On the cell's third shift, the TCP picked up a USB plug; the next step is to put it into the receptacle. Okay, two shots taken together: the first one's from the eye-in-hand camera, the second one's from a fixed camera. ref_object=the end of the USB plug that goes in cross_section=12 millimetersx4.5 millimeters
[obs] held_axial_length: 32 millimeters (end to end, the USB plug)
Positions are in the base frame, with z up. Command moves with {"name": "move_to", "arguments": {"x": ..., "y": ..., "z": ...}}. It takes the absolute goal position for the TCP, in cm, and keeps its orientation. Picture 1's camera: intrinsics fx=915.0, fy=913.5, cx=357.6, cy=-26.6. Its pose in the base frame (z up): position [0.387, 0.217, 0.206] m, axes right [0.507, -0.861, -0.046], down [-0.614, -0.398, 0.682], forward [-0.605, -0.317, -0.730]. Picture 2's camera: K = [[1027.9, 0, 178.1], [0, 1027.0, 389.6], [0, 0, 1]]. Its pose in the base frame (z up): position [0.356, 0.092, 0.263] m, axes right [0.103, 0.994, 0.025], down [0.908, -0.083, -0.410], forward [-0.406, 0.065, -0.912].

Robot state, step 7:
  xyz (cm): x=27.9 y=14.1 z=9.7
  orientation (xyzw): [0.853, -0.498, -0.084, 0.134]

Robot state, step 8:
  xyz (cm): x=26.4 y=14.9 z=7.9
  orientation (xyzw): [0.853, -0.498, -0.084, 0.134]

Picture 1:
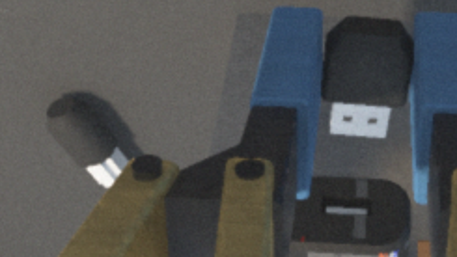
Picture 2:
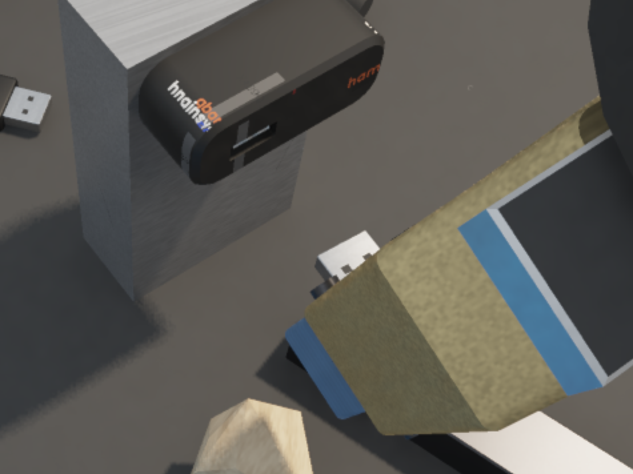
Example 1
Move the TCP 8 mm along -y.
{"name": "move_to", "arguments": {"x": 26.4, "y": 14.1, "z": 7.9}}
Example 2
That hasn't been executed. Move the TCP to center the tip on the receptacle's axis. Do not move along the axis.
{"name": "move_to", "arguments": {"x": 26.3, "y": 15.1, "z": 7.8}}
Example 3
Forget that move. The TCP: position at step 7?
x=27.9 y=14.1 z=9.7
